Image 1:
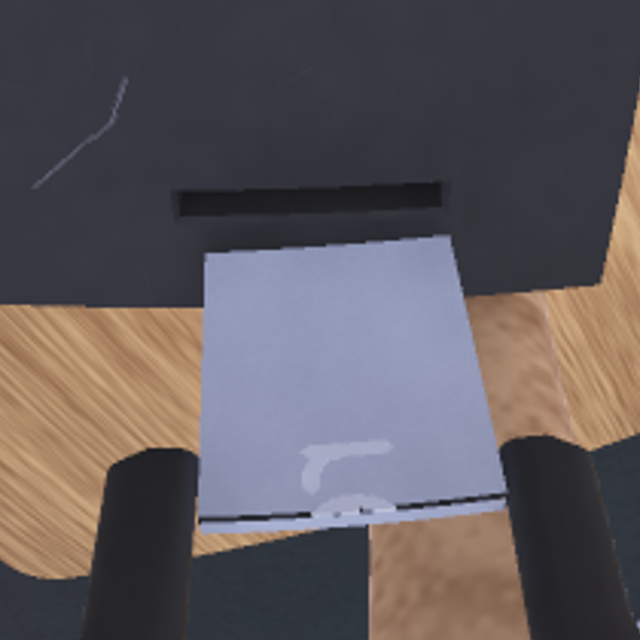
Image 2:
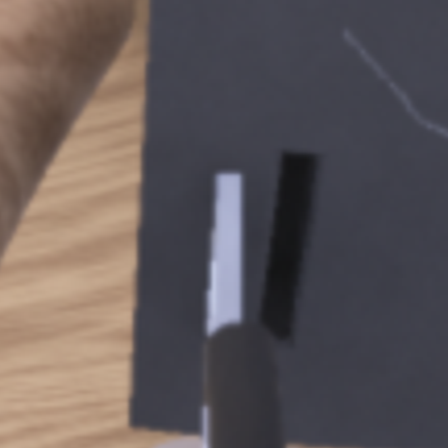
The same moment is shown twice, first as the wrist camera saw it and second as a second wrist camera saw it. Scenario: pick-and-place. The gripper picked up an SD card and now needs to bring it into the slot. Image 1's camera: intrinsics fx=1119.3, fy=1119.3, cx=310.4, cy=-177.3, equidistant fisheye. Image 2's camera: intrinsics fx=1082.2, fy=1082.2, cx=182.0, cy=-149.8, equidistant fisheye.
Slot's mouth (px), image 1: [311, 204]
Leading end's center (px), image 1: [327, 252]
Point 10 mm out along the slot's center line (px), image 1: [314, 282]
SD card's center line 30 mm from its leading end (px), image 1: [352, 500]
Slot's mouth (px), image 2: [285, 256]
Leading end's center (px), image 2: [222, 264]
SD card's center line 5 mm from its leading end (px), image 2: [221, 297]
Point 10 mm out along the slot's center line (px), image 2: [281, 323]
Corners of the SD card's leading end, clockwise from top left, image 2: [218, 173], [240, 173], [226, 343], [206, 342]
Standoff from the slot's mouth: 0.5 mm
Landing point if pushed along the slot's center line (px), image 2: [223, 260]
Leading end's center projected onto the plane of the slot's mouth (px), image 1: [327, 248]
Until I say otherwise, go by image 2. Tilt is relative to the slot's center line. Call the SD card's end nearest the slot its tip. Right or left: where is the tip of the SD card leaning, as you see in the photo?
left
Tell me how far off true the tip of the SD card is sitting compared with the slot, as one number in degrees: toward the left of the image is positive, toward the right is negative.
4°
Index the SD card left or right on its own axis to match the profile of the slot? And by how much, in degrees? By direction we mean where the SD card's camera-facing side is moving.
Right, 1 degree
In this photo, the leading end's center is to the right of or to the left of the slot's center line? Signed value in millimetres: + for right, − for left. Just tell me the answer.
-6.3
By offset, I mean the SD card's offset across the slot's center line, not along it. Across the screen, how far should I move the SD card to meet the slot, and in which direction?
6.3 mm to the right
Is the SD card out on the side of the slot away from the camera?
Yes
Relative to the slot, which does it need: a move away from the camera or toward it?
toward
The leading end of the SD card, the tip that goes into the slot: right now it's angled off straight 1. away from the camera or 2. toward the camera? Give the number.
2
